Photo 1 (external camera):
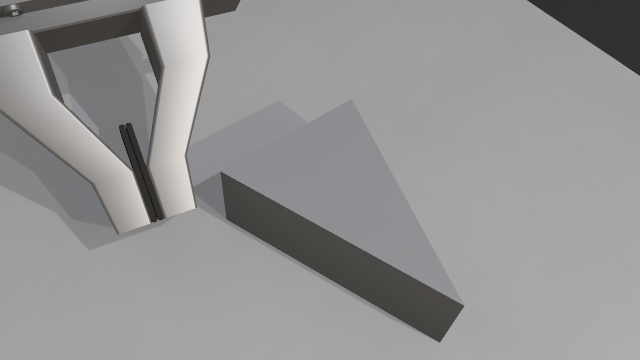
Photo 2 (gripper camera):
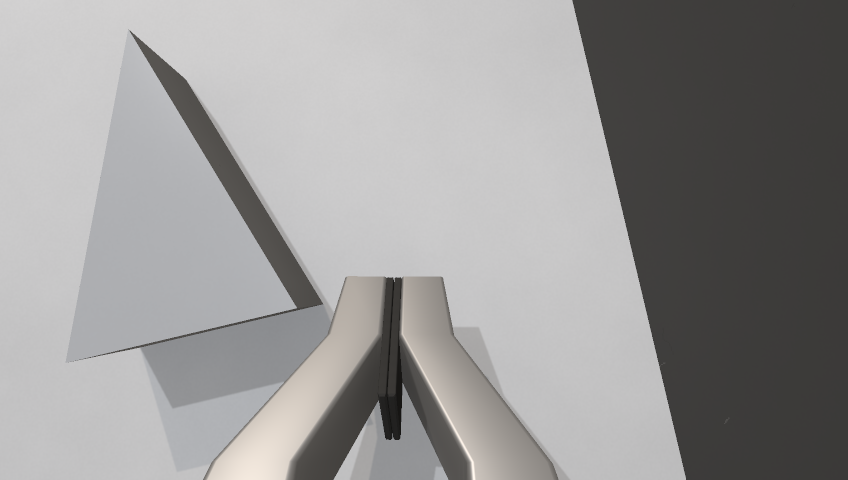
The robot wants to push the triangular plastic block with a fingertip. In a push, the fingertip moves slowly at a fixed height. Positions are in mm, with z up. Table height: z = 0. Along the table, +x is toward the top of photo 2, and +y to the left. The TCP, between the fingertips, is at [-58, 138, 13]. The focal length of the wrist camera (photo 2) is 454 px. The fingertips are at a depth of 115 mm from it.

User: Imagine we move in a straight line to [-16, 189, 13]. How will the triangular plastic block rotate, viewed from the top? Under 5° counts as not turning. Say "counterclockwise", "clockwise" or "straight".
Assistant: counterclockwise

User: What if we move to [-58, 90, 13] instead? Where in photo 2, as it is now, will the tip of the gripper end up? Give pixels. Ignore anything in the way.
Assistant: [582, 305]

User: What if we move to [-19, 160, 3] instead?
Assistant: [322, 166]
